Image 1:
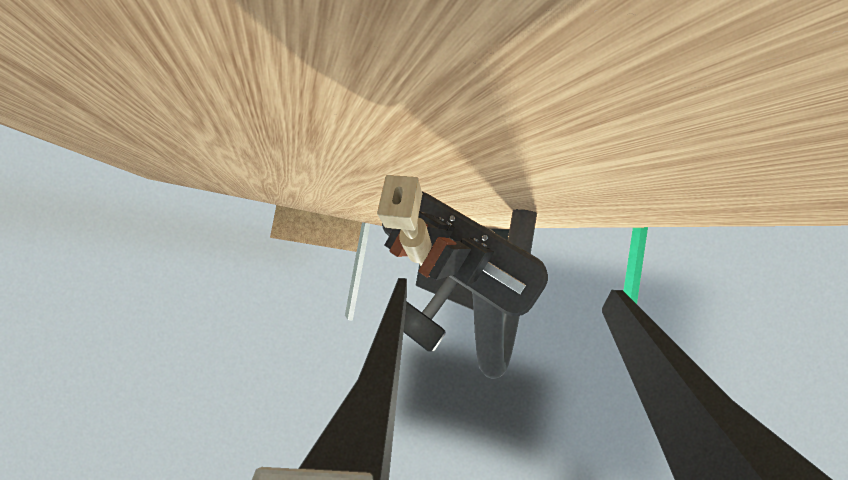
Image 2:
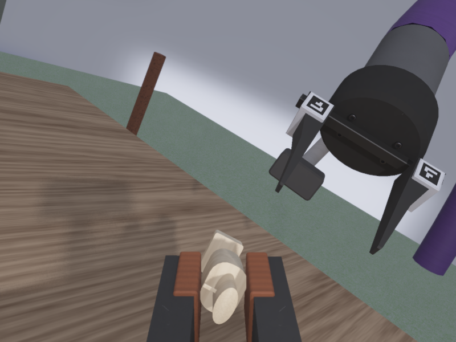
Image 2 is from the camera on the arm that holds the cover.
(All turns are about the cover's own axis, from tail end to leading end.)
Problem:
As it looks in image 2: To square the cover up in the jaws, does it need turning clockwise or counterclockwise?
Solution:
Counterclockwise

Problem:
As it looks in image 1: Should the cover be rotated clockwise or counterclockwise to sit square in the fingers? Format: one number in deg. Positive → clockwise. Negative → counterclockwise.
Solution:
26.6

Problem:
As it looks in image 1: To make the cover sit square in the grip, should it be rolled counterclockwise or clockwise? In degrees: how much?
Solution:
26.6 deg clockwise

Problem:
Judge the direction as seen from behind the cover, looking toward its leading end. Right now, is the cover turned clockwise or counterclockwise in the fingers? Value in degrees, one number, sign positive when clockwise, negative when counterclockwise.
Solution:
26.6

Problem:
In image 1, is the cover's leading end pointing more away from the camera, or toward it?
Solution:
Toward
